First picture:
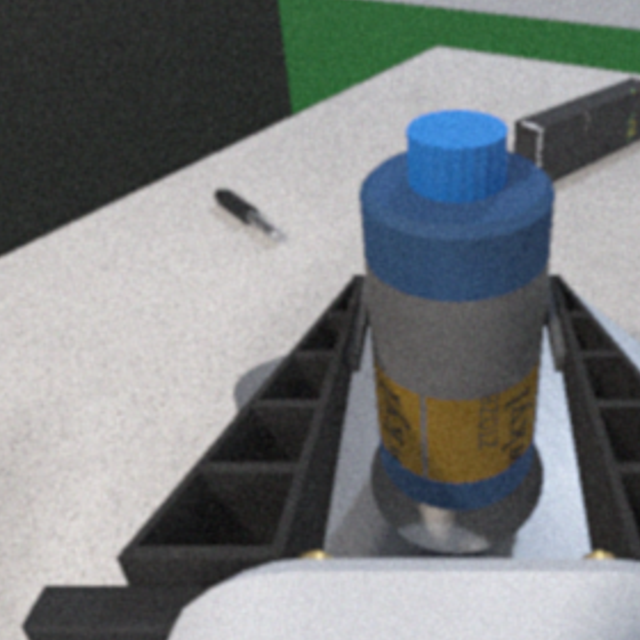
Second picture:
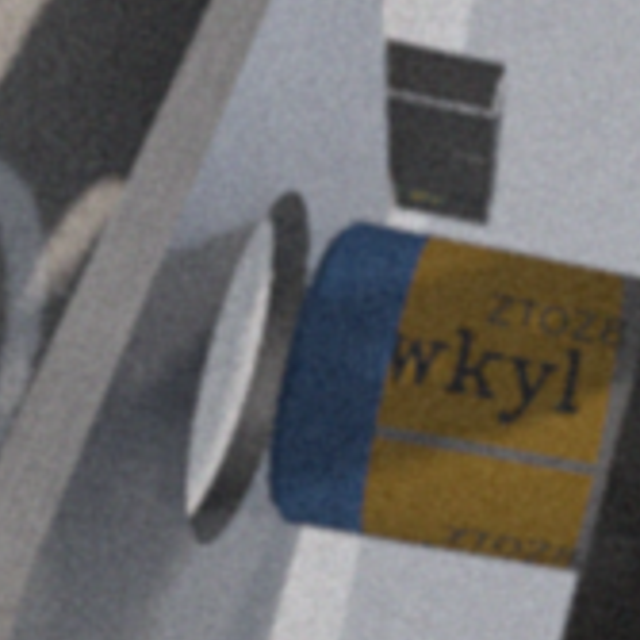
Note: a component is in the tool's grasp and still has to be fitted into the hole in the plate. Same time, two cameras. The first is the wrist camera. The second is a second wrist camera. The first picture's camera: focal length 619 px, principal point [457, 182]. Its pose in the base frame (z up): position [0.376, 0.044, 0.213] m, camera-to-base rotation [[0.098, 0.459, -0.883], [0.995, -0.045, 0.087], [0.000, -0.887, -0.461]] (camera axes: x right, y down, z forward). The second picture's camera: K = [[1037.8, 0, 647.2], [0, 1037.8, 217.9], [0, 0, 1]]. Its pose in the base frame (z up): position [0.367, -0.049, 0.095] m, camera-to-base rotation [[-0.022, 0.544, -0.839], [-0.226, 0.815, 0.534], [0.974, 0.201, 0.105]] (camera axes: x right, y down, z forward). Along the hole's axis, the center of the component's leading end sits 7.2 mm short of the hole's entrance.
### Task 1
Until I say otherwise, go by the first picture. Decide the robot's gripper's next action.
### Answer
It's lined up and straight, so slide it straight in.

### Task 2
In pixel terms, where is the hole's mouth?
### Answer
[457, 467]

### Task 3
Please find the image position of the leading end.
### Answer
[457, 444]

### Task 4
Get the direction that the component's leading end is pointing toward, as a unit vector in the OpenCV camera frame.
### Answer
[0.00, 0.89, 0.46]

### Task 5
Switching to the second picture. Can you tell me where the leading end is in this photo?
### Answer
[312, 365]

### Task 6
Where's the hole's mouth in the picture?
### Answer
[256, 362]

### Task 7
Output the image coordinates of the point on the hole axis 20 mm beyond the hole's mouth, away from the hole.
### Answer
[401, 389]

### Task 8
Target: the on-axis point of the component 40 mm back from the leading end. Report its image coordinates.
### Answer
[592, 417]

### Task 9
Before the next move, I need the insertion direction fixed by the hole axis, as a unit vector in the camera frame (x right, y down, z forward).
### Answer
[-0.97, -0.20, -0.10]

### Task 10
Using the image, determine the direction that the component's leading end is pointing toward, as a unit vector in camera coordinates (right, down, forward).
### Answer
[-0.97, -0.20, -0.10]

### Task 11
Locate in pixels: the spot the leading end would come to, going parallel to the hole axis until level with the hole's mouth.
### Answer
[260, 355]

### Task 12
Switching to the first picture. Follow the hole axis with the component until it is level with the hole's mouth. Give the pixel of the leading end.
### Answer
[457, 462]
